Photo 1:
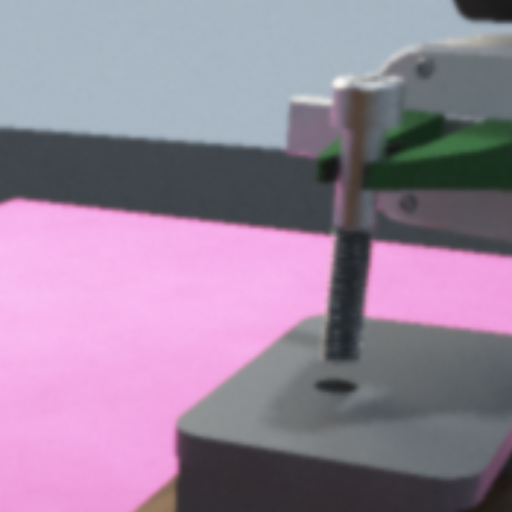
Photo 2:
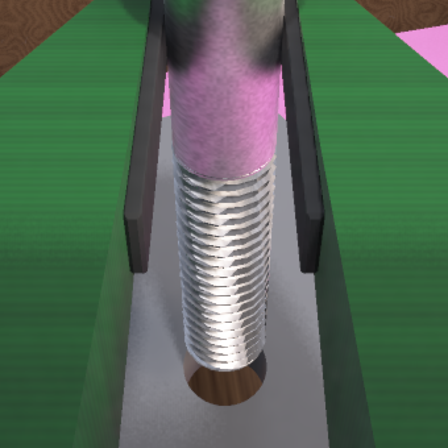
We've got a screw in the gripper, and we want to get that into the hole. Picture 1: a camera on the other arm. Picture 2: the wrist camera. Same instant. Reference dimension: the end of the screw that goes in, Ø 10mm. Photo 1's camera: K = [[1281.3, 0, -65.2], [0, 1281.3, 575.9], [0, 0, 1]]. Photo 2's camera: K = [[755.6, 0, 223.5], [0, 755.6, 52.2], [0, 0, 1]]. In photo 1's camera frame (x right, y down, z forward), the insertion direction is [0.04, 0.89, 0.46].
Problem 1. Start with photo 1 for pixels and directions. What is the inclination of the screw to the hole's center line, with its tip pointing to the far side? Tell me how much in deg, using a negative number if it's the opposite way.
0
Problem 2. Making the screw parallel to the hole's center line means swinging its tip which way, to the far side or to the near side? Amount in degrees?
0 degrees
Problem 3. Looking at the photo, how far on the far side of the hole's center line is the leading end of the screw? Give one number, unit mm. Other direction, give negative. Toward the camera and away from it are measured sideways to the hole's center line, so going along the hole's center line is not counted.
0.1
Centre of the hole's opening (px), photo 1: [336, 386]
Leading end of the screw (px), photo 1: [339, 358]
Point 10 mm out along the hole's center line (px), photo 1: [340, 347]
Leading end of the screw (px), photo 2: [225, 334]
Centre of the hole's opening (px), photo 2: [225, 364]
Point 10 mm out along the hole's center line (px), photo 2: [225, 319]
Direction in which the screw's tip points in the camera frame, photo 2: [0.00, 0.79, 0.62]
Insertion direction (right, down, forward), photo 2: [0.00, 0.79, 0.62]
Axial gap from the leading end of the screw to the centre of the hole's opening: 7.1 mm
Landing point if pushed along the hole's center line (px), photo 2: [224, 366]
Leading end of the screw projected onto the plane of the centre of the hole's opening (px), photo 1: [336, 386]
